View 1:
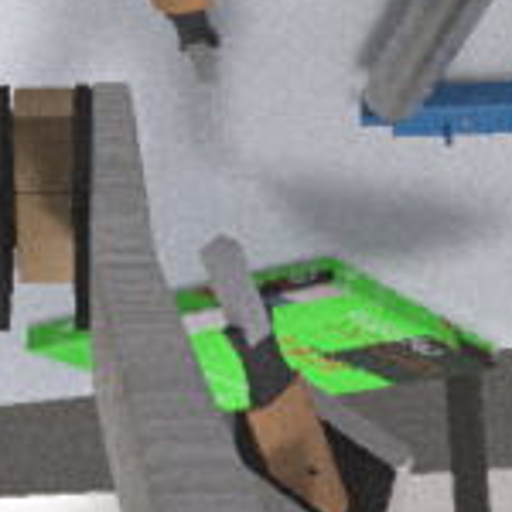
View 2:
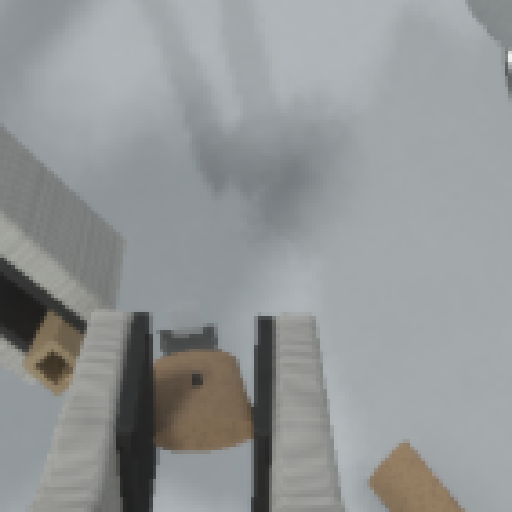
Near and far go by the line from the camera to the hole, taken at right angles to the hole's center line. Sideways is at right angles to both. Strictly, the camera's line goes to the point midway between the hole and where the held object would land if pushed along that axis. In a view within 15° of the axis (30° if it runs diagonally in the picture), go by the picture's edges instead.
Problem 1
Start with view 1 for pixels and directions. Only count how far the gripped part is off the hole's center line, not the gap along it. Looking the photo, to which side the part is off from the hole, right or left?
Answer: Right
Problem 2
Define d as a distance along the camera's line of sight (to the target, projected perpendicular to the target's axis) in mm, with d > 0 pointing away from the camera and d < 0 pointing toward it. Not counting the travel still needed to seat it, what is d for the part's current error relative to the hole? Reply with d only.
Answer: 6.8
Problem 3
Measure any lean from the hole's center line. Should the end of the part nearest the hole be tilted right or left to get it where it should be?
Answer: right
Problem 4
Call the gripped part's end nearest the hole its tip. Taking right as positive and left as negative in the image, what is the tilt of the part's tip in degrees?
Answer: -20°
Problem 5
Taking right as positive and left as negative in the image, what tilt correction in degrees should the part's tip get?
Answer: 20°
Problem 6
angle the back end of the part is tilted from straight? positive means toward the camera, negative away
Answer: +4°
